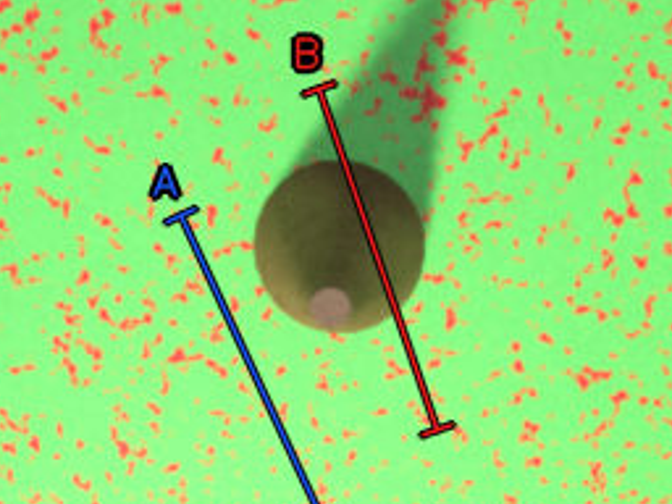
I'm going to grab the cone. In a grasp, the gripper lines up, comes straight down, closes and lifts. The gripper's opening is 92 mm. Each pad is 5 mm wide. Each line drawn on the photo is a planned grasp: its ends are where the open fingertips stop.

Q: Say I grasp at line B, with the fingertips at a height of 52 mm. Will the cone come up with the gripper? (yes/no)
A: no
